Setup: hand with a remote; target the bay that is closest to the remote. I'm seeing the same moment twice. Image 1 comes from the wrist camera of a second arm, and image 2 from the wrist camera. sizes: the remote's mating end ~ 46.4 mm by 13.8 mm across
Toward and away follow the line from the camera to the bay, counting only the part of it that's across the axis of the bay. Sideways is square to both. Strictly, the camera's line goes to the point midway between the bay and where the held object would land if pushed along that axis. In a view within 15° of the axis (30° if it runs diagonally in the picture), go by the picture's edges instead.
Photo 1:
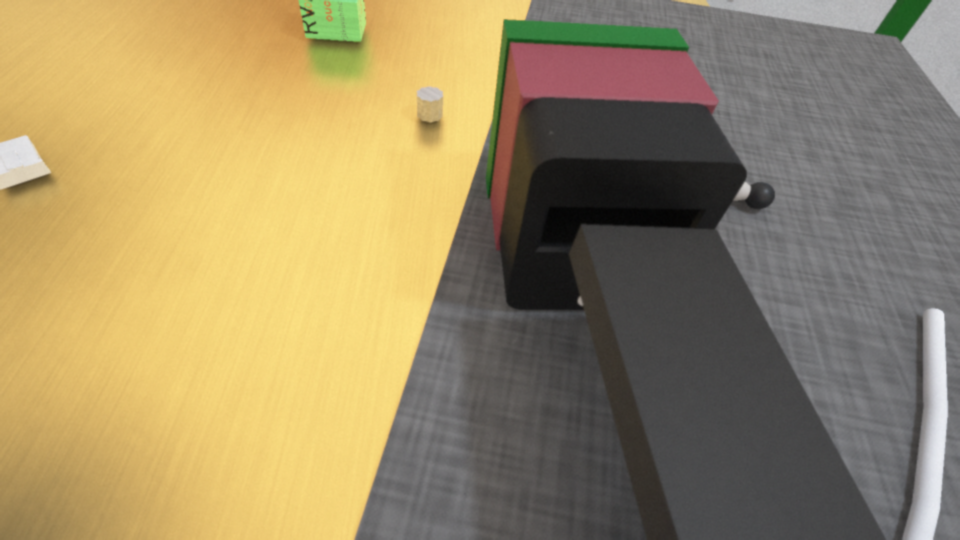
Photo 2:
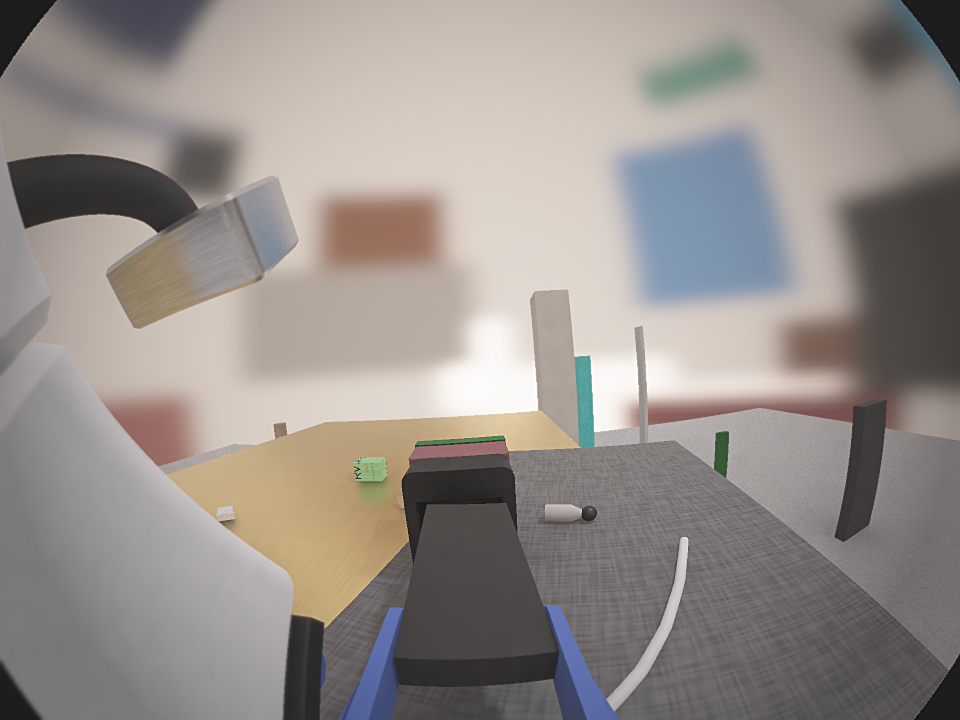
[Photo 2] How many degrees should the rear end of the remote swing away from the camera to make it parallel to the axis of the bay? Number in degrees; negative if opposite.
0

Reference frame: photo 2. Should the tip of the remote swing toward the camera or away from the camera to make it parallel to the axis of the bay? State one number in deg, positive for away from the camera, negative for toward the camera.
0

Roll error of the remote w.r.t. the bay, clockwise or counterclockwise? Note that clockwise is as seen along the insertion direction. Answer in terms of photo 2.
clockwise

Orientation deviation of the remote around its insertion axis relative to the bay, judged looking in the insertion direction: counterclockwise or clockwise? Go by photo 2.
clockwise

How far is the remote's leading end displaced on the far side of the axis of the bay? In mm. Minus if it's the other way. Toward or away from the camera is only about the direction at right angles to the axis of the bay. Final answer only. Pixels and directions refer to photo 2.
-5.5

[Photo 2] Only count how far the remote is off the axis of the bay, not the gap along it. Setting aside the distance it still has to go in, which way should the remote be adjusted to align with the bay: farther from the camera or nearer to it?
Farther

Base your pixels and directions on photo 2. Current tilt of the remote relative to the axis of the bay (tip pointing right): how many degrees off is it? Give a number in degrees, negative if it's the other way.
-2
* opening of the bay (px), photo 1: (618, 231)
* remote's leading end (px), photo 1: (642, 241)
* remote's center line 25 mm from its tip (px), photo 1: (667, 303)
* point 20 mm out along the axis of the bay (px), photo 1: (632, 276)
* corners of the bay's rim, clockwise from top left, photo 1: (549, 209), (701, 212), (679, 250), (539, 249)
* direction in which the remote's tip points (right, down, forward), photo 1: [-0.09, -0.77, 0.63]
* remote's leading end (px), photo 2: (466, 514)
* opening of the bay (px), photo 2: (460, 516)
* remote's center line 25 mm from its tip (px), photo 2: (468, 533)
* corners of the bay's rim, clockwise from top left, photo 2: (417, 503), (502, 498), (503, 526), (420, 531)
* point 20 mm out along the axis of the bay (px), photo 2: (459, 530)
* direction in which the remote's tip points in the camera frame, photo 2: [-0.06, 0.00, 1.00]
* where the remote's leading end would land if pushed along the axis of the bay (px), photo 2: (467, 508)
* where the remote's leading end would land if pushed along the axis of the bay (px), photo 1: (634, 221)

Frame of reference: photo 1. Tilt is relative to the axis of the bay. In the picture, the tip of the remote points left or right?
left

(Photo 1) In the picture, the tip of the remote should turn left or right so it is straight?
right
